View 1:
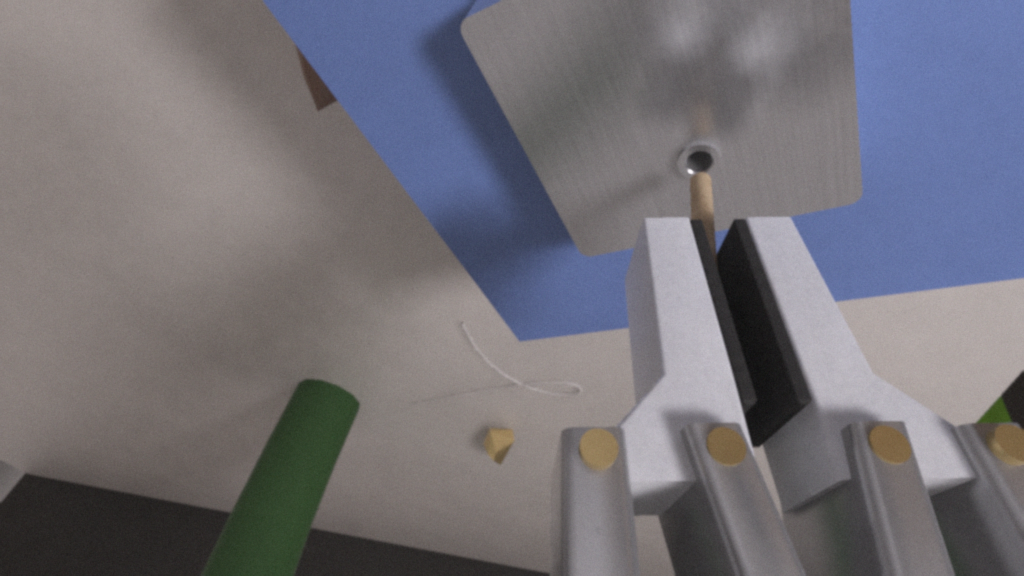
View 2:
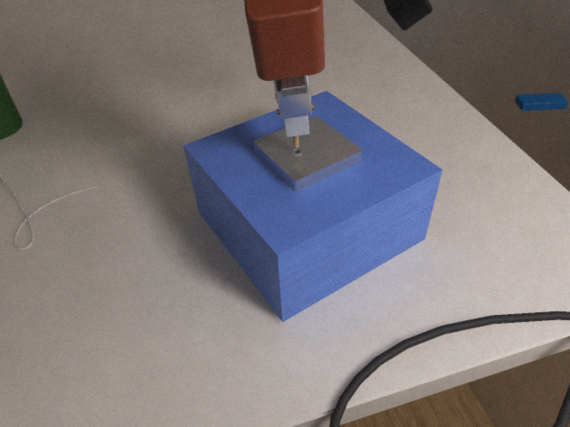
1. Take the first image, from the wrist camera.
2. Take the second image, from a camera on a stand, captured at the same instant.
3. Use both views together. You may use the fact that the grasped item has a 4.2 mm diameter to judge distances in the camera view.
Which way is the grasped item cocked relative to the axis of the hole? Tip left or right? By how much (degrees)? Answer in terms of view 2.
2° right
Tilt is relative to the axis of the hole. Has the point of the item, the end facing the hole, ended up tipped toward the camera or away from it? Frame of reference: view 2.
Away from it
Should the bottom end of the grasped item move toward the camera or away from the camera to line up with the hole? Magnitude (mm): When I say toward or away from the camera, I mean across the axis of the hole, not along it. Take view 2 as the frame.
0.4 mm away
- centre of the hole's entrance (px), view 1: (699, 162)
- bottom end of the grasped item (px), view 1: (700, 180)
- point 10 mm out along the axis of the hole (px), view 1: (699, 192)
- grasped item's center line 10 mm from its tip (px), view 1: (702, 213)
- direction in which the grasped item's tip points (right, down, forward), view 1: [0.19, -0.77, 0.62]
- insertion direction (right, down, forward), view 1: [0.21, -0.74, 0.64]
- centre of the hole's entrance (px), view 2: (297, 151)
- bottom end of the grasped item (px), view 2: (296, 146)
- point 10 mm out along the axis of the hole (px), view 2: (296, 141)
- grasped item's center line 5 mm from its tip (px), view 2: (296, 141)
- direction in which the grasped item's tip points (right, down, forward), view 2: [0.07, 0.69, 0.72]
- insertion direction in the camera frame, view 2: [0.04, 0.71, 0.70]
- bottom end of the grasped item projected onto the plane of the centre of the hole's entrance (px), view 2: (296, 151)
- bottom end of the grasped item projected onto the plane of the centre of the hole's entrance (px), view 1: (700, 164)
